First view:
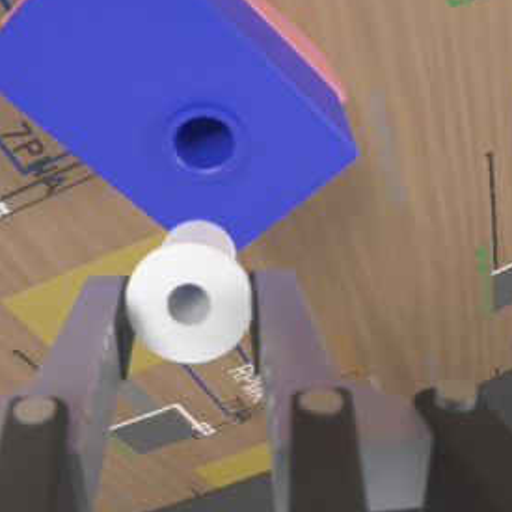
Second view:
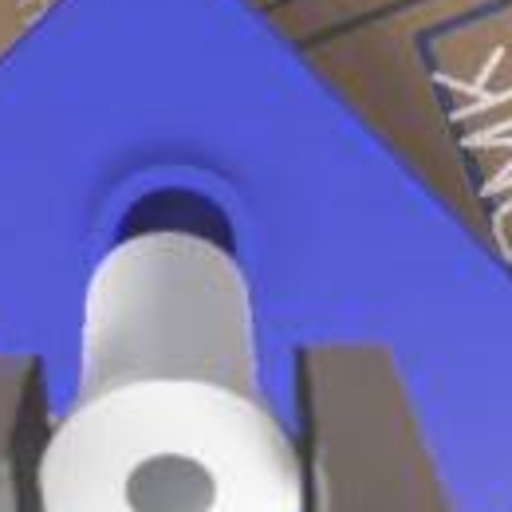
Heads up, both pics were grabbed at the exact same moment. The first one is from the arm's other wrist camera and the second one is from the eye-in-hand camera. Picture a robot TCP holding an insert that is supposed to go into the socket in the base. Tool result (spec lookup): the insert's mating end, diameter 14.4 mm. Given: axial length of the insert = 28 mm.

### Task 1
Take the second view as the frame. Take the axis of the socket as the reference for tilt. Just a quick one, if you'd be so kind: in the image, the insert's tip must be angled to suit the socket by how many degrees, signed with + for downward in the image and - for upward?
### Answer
+22°
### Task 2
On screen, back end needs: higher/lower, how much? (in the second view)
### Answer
Higher, 22°
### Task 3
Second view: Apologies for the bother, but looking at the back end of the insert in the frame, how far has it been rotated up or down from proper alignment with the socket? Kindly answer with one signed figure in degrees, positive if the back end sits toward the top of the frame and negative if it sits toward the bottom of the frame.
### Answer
-22°
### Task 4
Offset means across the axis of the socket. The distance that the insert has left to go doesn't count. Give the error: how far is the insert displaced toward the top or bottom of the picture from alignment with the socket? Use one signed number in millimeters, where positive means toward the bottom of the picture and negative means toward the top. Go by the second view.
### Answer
+1 mm
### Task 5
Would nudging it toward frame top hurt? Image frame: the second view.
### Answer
No
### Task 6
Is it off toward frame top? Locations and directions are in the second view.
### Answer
No
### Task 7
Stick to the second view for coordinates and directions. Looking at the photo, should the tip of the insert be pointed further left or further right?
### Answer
It should be pointed further right.
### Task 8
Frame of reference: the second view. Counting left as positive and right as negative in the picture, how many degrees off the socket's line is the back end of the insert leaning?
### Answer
-2°
